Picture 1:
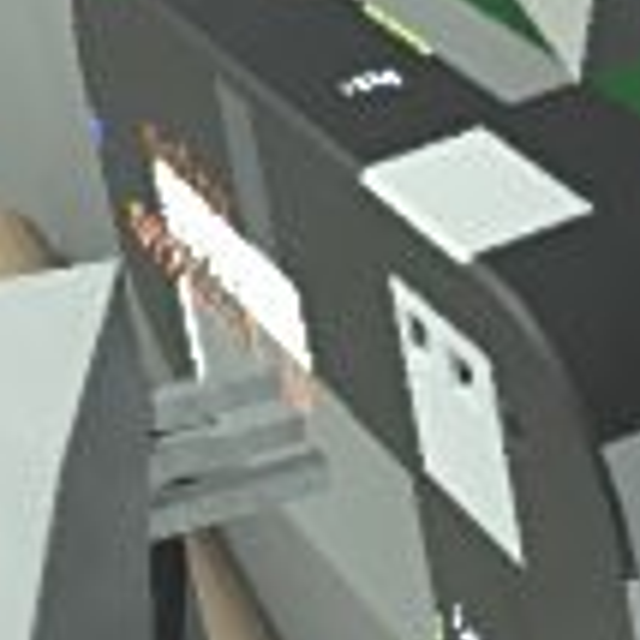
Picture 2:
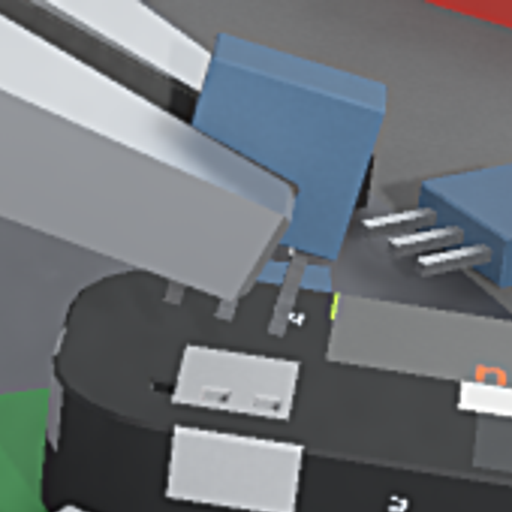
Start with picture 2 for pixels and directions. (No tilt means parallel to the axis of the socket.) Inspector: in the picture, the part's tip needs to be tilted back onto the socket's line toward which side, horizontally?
Right

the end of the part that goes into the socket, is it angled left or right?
left

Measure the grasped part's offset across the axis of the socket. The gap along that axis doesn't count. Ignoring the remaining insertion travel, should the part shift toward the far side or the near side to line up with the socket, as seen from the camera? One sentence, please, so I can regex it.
It should shift toward the far side.
